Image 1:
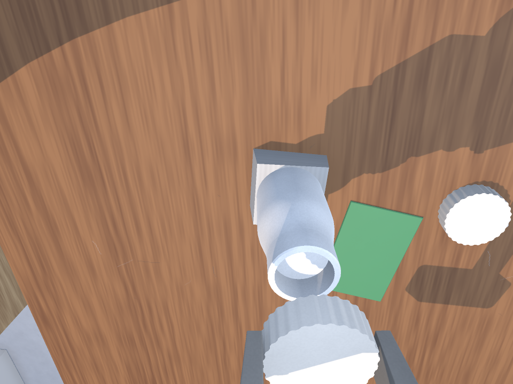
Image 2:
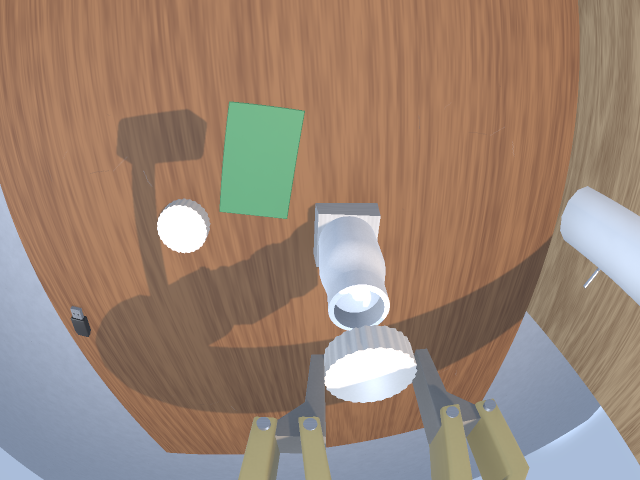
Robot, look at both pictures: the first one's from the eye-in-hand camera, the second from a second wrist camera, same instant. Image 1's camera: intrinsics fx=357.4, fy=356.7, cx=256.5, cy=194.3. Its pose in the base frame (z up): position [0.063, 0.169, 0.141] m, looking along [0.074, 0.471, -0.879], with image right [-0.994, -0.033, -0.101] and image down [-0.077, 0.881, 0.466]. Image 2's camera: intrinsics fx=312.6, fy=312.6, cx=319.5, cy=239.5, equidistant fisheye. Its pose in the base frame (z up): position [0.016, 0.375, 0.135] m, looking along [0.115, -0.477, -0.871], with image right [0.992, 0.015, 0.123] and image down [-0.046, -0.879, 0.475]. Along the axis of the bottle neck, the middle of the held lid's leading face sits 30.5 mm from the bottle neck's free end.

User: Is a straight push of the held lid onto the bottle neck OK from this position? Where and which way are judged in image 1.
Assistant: Yes. It's lined up and straight, so push it straight on.
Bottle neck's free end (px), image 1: (304, 276)
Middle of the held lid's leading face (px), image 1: (315, 334)
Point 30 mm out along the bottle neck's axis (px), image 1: (315, 333)
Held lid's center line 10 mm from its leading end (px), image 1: (319, 359)
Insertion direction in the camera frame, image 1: [-0.01, -0.47, 0.88]
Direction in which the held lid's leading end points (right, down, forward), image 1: [-0.01, -0.47, 0.88]
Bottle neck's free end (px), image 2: (359, 310)
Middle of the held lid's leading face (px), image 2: (367, 356)
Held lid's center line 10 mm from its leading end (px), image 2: (370, 374)
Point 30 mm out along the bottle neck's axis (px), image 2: (367, 355)
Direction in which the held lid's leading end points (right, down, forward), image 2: [-0.01, -0.47, 0.88]
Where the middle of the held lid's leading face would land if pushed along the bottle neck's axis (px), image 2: (359, 310)
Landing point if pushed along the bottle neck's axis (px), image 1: (304, 276)
